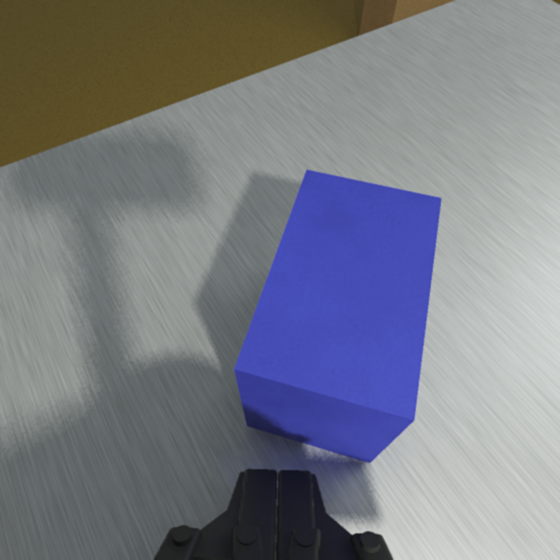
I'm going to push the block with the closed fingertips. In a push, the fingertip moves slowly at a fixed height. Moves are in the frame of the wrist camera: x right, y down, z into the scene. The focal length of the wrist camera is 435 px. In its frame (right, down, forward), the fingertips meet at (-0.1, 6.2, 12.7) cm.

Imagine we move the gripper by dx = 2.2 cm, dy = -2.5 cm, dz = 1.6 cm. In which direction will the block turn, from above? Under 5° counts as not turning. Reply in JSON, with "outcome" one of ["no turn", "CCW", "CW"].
{"outcome": "CCW"}
